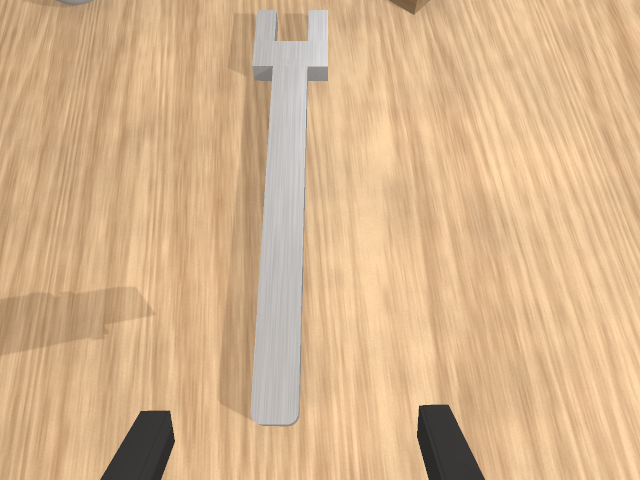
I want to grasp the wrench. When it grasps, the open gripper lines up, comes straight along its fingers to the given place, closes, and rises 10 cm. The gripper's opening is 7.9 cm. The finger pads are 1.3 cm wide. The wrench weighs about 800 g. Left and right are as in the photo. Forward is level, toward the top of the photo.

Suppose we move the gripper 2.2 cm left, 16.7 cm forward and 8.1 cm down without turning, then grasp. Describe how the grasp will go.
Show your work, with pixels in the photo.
Open fingertips: (208, 145) and (335, 143)
Their height above the table: 1.4 cm
Way in: clear.
The fingers overlap it by 0.6 cm from their tips.
Width at the pads: 2.3 cm
Once gripped, the pads press on it head-on.
Weight: about 800 g
Center of mass: (286, 163)
The pads can hold that.
Answer: It's held firmly, and lifts cleanly.

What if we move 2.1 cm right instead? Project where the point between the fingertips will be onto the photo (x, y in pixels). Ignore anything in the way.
(359, 423)

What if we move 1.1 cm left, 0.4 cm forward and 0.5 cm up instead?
(261, 410)

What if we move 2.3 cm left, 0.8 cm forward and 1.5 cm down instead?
(234, 400)

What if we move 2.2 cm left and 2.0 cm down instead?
(236, 426)

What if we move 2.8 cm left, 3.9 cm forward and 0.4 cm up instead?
(216, 302)

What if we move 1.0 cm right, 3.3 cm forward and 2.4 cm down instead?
(324, 337)

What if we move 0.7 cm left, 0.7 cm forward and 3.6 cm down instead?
(283, 409)

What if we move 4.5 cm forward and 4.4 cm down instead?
(302, 321)
